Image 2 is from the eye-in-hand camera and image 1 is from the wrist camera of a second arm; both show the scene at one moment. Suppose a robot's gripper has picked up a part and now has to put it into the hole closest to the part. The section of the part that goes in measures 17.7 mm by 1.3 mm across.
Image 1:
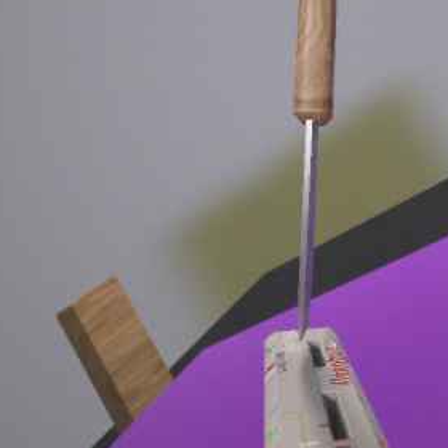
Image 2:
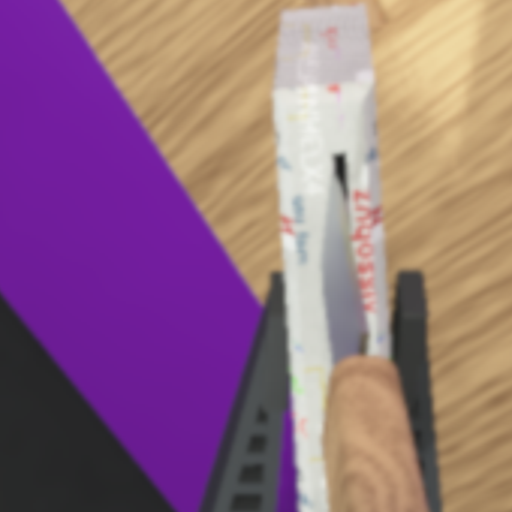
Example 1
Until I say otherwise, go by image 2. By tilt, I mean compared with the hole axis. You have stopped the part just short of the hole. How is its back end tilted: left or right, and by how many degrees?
Right, 4.8°
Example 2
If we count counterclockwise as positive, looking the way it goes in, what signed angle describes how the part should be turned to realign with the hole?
10.0°
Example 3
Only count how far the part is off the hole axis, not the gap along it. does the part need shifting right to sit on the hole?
yes
